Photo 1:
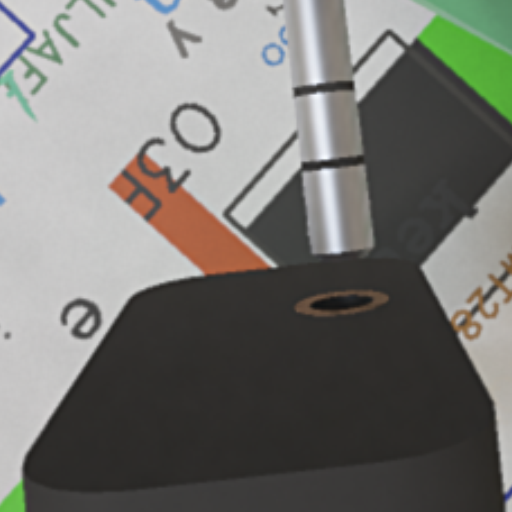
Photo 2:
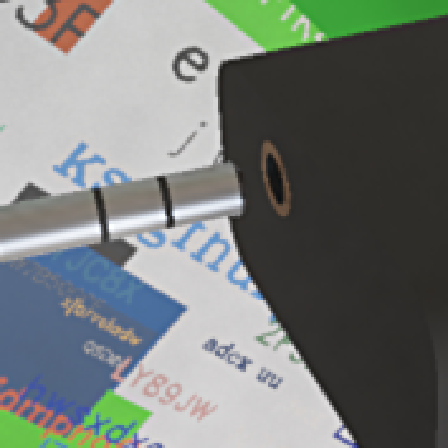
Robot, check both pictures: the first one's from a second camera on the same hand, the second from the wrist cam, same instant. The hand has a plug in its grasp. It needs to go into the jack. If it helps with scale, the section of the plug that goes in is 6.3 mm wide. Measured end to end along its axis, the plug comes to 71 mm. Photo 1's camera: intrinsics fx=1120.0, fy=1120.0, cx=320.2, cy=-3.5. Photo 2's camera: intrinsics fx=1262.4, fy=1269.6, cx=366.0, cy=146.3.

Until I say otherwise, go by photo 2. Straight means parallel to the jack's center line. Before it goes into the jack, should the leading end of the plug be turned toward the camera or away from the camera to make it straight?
away
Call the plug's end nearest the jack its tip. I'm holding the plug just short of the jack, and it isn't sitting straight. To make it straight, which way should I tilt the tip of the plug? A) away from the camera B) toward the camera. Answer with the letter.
A
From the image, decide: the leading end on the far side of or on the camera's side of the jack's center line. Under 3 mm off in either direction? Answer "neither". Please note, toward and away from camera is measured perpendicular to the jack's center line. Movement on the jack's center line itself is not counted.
neither
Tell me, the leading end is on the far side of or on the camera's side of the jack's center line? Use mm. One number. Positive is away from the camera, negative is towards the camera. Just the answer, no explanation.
-1
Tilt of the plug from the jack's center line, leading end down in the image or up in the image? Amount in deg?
down, 3°
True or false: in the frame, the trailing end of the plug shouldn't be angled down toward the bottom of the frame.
False
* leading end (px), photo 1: [344, 258]
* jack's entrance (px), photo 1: [341, 302]
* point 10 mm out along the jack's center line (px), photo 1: [331, 203]
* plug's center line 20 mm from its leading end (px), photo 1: [320, 60]
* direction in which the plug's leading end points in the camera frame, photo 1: [0.12, 0.98, -0.14]
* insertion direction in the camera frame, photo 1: [0.10, 0.99, -0.04]
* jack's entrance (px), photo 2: [275, 179]
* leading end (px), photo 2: [242, 186]
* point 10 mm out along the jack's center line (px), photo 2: [197, 198]
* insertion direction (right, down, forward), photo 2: [0.91, -0.22, 0.36]
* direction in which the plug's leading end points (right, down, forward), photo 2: [0.95, -0.18, 0.27]
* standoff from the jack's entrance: 5 mm
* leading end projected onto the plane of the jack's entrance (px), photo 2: [278, 178]
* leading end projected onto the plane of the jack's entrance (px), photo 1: [348, 304]
